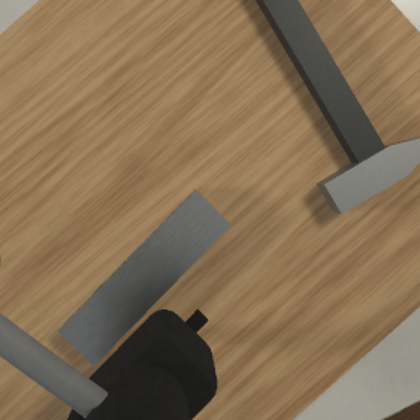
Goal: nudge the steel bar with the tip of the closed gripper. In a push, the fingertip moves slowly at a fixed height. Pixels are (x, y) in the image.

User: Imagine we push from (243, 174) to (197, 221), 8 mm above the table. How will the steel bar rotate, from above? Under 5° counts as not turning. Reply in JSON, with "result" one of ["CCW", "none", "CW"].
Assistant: {"result": "none"}
